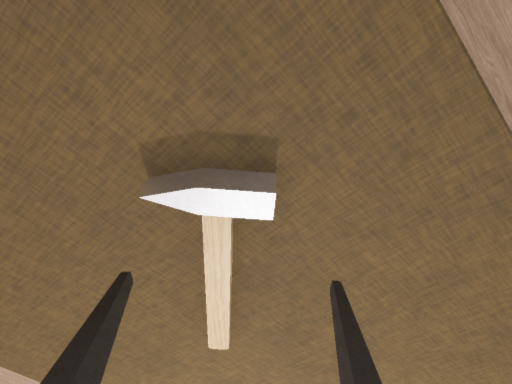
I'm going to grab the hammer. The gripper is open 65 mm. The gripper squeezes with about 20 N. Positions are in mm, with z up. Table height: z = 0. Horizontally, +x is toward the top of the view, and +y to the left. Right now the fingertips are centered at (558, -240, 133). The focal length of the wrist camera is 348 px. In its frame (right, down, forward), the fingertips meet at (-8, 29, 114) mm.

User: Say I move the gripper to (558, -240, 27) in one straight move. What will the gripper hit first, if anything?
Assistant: Nothing
